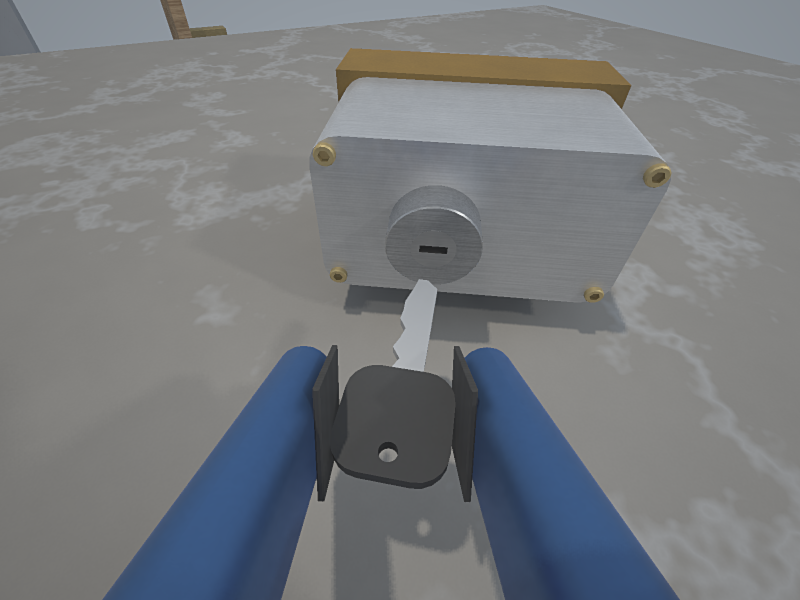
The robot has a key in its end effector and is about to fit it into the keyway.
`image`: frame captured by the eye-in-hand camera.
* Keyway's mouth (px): (433, 249)
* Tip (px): (423, 282)
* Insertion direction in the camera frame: [0.09, -0.71, 0.70]
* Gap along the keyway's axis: 17.1 mm
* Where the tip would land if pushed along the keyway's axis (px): (425, 246)
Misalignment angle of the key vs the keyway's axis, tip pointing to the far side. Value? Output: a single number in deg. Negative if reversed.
-1.3
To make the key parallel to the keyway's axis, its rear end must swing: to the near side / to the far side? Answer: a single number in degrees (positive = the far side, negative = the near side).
-1.3
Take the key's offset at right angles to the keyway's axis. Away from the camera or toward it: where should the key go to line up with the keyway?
Away from it
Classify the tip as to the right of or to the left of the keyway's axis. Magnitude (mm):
Left, 2.5 mm
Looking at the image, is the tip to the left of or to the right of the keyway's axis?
Left
